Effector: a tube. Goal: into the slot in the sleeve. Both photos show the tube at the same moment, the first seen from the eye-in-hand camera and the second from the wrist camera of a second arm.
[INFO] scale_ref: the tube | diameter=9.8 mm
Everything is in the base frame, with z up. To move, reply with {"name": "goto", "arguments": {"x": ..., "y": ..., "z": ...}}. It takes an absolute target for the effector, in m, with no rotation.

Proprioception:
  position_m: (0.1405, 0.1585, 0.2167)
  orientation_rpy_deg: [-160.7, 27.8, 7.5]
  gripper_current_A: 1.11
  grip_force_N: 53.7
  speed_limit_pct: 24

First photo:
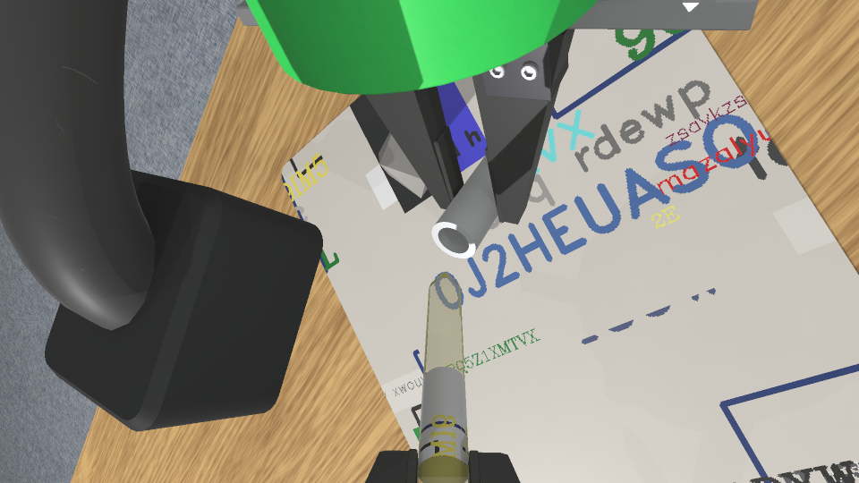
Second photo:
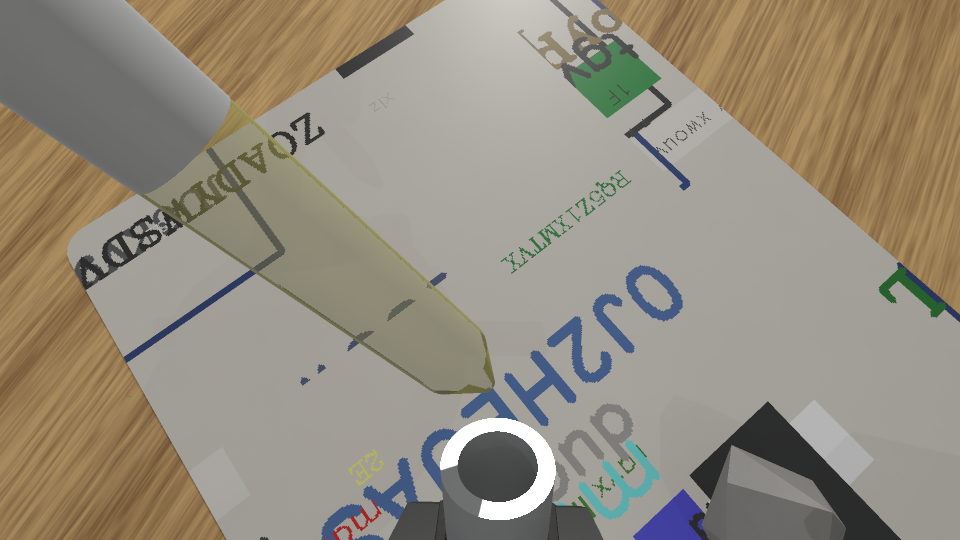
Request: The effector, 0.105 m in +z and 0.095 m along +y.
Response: {"name": "goto", "arguments": {"x": 0.1405, "y": 0.2535, "z": 0.3217}}
